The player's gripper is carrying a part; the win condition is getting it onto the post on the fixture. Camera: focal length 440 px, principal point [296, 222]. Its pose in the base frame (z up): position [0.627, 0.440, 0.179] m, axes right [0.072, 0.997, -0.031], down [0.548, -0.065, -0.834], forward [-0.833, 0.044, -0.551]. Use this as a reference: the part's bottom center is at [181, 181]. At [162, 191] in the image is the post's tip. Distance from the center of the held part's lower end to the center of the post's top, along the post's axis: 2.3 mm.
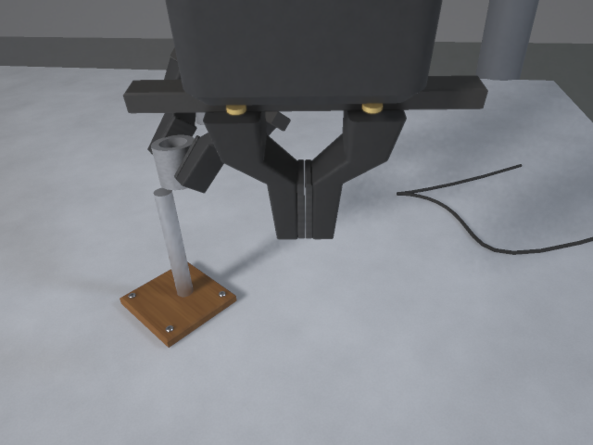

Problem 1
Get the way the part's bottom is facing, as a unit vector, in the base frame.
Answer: [0.04, 0.02, -1.00]

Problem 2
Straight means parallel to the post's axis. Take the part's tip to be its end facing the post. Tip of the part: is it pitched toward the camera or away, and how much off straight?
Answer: Toward, 2°

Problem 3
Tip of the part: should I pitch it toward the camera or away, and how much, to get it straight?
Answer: Away, 2°

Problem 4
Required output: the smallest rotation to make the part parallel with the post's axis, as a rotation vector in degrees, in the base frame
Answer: [-1, 2, 0]

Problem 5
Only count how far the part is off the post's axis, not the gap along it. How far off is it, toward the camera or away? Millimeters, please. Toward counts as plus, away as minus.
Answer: -3.5 mm

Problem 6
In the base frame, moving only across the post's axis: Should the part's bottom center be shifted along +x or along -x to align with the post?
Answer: +x

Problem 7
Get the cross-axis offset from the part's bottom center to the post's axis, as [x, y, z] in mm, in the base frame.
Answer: [5.9, -8.7, 0.0]

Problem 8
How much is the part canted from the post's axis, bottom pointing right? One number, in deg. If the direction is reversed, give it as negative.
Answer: 1

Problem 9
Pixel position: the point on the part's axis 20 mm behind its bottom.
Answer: [173, 143]

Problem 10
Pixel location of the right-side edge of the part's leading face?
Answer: [201, 177]

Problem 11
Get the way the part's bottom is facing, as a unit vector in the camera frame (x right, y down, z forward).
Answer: [0.06, 0.85, 0.52]

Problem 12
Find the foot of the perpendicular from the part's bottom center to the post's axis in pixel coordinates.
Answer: [161, 187]

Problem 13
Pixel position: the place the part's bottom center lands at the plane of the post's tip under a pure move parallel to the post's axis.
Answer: [182, 185]
